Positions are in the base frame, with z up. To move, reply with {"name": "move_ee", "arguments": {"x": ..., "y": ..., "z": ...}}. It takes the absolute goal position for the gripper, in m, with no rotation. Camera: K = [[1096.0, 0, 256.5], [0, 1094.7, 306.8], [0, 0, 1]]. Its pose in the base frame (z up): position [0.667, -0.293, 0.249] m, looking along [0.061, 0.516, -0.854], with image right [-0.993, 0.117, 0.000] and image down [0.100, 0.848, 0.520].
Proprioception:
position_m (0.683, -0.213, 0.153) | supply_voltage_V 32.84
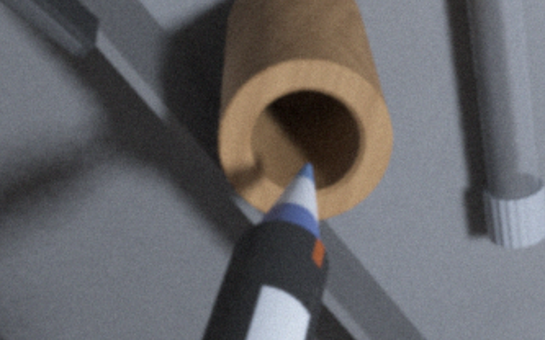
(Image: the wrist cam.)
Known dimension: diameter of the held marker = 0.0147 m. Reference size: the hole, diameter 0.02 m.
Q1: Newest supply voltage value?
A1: 32.84 V

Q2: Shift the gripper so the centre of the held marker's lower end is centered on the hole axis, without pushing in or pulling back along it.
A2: {"name": "move_ee", "arguments": {"x": 0.683, "y": -0.214, "z": 0.153}}
